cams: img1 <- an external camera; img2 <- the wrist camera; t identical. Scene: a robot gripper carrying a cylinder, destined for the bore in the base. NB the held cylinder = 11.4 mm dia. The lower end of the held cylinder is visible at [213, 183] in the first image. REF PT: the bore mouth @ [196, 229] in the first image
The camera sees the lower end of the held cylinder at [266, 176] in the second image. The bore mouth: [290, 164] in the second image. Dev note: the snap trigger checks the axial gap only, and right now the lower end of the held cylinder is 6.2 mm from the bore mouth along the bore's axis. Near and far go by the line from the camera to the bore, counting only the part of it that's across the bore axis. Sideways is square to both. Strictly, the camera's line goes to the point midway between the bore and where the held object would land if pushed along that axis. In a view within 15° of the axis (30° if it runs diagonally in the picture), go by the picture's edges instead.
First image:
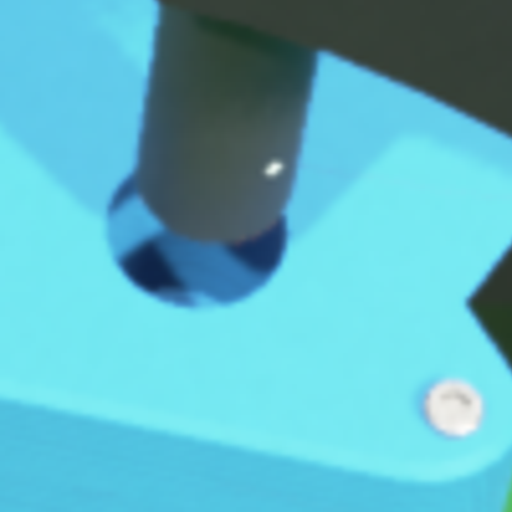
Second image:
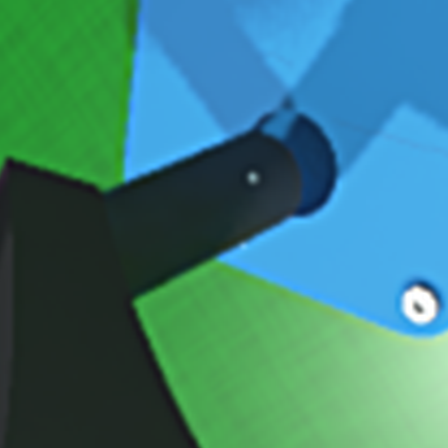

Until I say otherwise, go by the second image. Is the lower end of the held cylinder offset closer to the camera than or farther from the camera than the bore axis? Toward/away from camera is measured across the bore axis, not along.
closer
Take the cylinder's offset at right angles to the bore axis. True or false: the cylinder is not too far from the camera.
True
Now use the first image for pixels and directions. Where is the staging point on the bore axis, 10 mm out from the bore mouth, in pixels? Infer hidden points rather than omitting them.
[208, 157]
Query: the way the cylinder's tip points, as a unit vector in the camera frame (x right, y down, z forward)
[-0.08, 0.48, 0.88]
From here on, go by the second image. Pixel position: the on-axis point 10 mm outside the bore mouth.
[243, 185]
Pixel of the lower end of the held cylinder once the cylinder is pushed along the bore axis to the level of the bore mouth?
[294, 163]
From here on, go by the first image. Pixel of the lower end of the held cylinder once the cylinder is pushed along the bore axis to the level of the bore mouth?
[205, 227]
